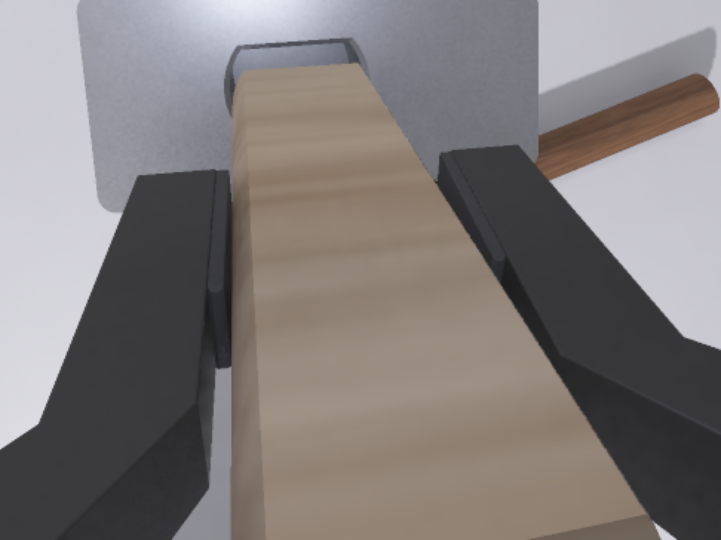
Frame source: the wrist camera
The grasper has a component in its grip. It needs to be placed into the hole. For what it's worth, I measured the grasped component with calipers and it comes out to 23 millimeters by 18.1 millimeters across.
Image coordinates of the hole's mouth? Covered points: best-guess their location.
(298, 86)

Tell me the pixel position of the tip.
(302, 104)

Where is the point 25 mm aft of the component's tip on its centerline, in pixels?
(323, 175)

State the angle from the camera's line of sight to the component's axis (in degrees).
22°

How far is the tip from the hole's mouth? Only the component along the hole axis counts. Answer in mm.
Hard to tell from nearly end-on: roughly 7 to 19 mm. A side view would settle it.

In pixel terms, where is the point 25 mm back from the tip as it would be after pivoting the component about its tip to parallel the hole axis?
(319, 149)

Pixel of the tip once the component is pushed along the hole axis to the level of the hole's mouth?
(298, 92)

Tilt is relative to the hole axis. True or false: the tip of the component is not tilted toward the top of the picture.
False

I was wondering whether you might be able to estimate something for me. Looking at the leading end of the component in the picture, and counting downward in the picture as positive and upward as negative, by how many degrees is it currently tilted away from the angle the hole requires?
-8°

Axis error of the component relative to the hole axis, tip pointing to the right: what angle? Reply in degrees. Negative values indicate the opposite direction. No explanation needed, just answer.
-1
